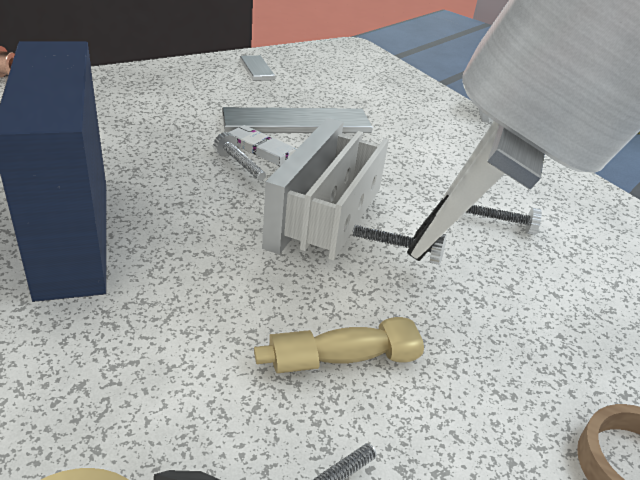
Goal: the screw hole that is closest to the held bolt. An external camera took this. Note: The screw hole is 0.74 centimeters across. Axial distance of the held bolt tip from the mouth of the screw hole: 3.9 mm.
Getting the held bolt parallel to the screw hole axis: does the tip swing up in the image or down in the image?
up
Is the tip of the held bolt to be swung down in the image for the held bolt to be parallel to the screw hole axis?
no
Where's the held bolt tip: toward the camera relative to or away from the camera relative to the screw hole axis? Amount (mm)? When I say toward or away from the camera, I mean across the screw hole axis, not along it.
Can't tell exactly from this view: somewhere between 5.0 mm toward and 5.0 mm away. A closer look or another angle would help.
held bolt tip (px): [354, 230]
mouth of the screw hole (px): [347, 223]
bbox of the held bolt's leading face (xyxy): [352, 224, 355, 236]
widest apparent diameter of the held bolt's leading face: 12 px
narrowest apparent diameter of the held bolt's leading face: 3 px
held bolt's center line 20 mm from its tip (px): [394, 239]
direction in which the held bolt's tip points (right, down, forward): [-0.94, -0.21, 0.28]
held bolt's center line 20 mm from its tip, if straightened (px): [394, 243]
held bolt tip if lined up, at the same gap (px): [354, 225]
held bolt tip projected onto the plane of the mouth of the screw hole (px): [346, 228]
